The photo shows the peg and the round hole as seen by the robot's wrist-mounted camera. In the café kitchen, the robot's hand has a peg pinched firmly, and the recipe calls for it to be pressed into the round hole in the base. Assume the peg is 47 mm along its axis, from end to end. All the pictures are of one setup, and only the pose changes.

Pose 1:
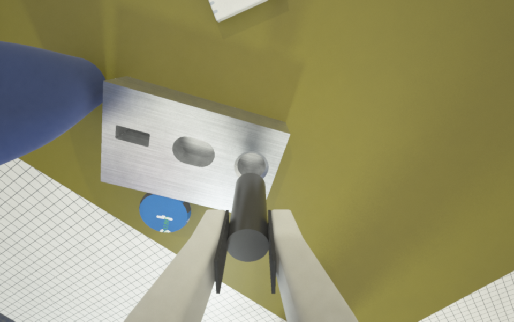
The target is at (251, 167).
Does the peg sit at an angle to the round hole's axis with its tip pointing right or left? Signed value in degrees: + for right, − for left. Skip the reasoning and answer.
0
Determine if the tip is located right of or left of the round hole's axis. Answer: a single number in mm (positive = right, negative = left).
0.0
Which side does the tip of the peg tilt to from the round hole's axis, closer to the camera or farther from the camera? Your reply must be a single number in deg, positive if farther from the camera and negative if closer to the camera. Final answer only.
0
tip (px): (250, 186)
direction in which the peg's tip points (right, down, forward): [0.00, -0.42, 0.91]

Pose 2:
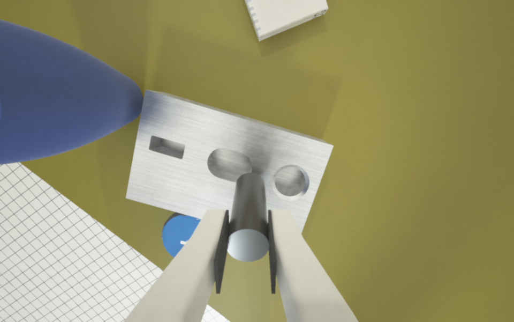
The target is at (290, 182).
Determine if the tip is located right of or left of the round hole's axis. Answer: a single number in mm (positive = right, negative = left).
-24.0
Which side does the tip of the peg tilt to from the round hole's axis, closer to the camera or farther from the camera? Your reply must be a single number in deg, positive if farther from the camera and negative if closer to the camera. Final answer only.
-12
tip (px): (250, 186)
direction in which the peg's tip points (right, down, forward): [0.00, -0.42, 0.91]

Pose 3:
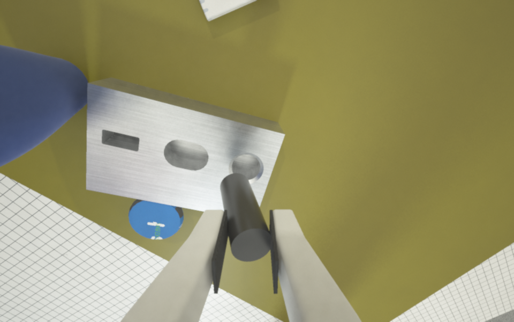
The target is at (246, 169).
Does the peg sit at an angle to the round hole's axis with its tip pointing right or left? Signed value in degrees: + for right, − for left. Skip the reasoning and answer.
-9
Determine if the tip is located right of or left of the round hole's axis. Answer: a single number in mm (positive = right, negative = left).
-7.3
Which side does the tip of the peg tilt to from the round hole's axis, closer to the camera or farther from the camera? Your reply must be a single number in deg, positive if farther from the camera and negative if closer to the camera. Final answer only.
0
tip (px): (235, 186)
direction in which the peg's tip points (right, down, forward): [-0.23, -0.41, 0.88]

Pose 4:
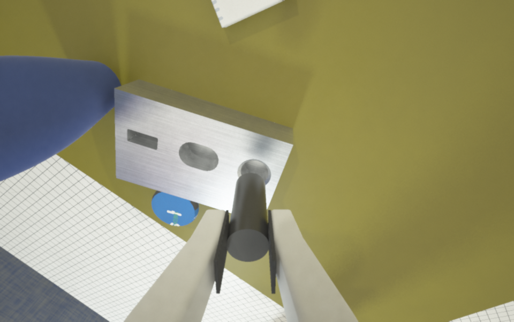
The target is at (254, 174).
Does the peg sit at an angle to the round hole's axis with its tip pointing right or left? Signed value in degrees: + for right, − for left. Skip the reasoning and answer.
-6
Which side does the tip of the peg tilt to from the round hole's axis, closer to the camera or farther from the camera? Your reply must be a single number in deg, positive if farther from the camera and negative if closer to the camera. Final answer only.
6
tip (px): (250, 186)
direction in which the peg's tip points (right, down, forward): [0.00, -0.42, 0.91]

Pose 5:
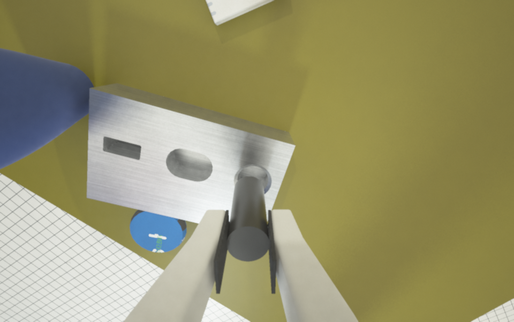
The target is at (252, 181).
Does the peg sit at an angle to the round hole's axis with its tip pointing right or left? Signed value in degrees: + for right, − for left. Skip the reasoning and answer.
-1
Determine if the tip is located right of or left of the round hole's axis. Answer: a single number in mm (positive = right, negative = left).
-2.1
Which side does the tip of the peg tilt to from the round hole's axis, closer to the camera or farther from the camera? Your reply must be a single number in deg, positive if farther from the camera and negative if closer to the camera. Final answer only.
2
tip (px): (249, 189)
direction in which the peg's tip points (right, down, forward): [-0.02, -0.35, 0.94]

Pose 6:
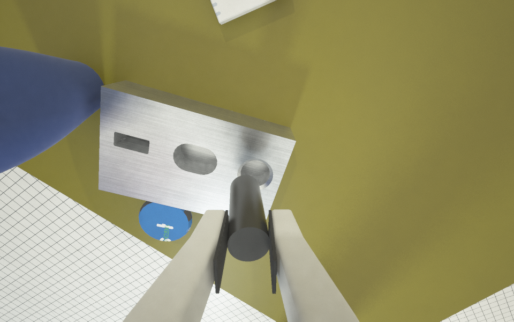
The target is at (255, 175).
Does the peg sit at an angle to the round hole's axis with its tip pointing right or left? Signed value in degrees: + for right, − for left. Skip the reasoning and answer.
-4
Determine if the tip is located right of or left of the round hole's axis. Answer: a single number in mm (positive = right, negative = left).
-5.8
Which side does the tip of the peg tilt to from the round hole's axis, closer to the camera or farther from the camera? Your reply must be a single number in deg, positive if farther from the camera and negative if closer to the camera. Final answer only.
3
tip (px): (244, 188)
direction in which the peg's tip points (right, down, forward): [-0.08, -0.37, 0.92]

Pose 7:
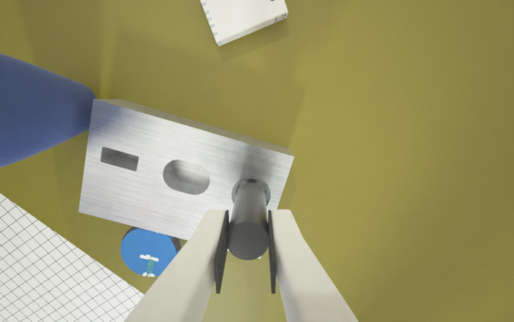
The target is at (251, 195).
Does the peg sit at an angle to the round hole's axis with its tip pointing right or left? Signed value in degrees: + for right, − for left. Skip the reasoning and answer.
0
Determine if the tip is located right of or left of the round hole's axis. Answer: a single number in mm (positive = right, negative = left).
-0.1
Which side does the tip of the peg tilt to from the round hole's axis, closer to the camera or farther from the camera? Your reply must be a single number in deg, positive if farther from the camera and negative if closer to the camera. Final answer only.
0
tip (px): (250, 196)
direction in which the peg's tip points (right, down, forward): [0.00, -0.23, 0.97]

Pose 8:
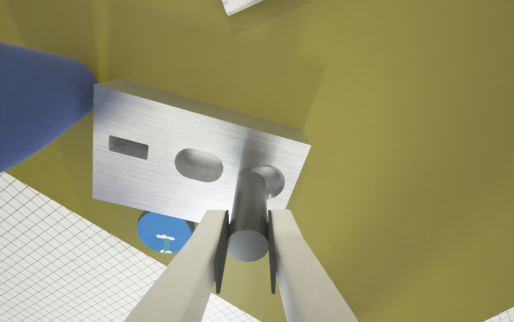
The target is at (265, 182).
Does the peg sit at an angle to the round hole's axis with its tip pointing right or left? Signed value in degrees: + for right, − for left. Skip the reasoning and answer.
1
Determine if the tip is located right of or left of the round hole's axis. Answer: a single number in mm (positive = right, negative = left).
-8.1
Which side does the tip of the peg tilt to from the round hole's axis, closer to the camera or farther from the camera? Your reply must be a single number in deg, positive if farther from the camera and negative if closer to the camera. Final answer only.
-1
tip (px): (251, 184)
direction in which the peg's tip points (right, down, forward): [0.01, -0.44, 0.90]
